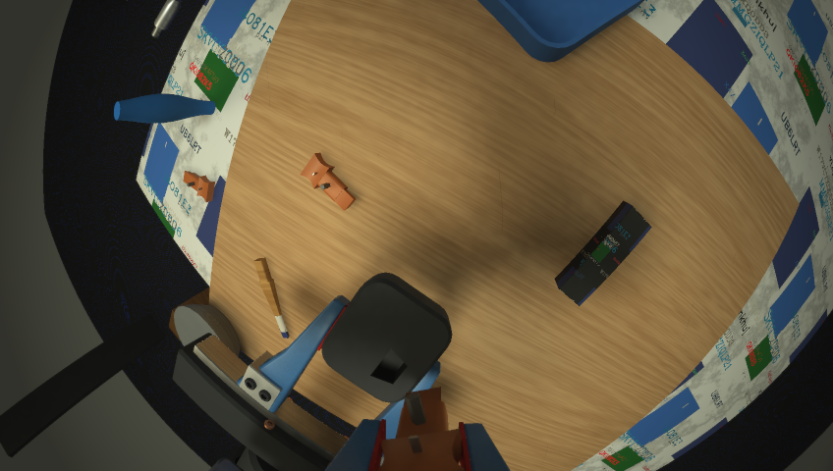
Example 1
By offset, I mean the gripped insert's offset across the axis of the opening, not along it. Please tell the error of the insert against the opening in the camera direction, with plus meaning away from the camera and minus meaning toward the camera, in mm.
+5.0 mm
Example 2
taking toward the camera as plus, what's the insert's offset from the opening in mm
-5.0 mm
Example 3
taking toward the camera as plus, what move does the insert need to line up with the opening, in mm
+5.0 mm
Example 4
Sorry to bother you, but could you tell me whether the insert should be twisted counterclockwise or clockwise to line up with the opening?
Counterclockwise
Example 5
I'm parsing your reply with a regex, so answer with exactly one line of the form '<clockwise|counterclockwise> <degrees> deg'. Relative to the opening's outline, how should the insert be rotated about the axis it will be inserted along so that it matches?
counterclockwise 42 deg
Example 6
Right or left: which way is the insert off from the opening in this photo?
It's off to the right.
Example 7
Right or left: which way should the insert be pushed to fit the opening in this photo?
It should be pushed to the left.
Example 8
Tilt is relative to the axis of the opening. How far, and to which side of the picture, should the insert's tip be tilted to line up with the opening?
2° to the left
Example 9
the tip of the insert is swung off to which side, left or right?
right
